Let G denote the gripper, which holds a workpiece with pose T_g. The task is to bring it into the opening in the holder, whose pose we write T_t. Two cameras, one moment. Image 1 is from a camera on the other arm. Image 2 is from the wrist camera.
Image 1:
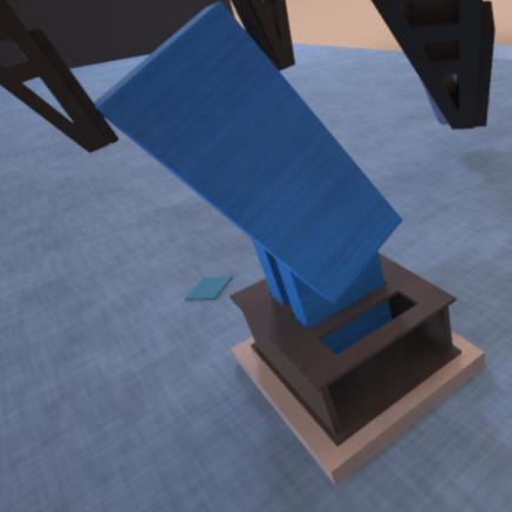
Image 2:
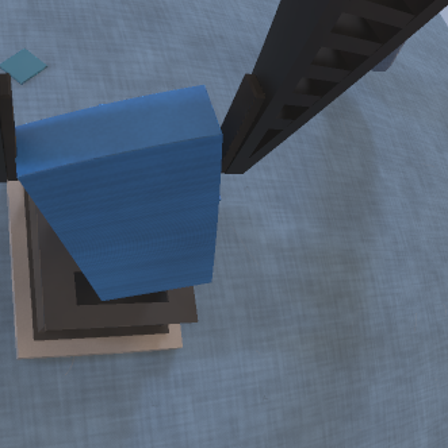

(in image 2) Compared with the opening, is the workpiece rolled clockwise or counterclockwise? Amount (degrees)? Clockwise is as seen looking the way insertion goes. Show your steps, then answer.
Across its tip, its midline runs from [99, 284] to [208, 265]
Matched to the opening, that would run from [99, 283] to [208, 266]
So it's rolled about 1° counterclockwise
Answer: counterclockwise, 1 degree
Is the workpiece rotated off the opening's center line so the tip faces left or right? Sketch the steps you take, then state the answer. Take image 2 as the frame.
Tip at [153, 275]
50 mm back along its center line: [137, 211]
If it were straight, that would be at [225, 223]
The difference has a component of 78.5 px left
At about 3.48 px/mm, that's 78.5 / 3.48 = 22.6 mm
Its rear end leans asin(22.6 / 50) = 27° that way, so its tip points right
Answer: right
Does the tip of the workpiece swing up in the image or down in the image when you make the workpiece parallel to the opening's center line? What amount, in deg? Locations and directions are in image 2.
up, 4 degrees
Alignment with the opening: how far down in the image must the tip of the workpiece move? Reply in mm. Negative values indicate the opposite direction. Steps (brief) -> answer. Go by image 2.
Tip at [153, 275], opening at [122, 286]
Gap along the axis ≈ 32.8 mm
Pushed straight in, it lands at [124, 296]
Its miss has a component of 9.5 px down in the image
Scale that way ≈ 2.32 px/mm
Offset = 9.5 / 2.32 = 4.1 mm
Answer: -4.1
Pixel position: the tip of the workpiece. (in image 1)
[360, 256]
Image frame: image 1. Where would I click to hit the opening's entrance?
[369, 320]
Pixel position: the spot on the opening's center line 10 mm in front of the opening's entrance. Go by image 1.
[365, 300]
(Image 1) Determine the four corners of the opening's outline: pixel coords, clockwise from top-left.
[317, 337], [398, 290], [418, 303], [336, 355]
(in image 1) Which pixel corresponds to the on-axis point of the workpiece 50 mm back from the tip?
[261, 157]
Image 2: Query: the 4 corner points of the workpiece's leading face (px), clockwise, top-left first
[97, 268], [204, 249], [211, 282], [102, 301]
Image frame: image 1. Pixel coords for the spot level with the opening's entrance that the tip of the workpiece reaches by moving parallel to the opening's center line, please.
[375, 324]
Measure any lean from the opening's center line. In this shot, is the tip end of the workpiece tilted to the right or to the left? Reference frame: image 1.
It's tilted to the right.
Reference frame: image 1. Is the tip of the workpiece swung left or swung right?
It's swung right.
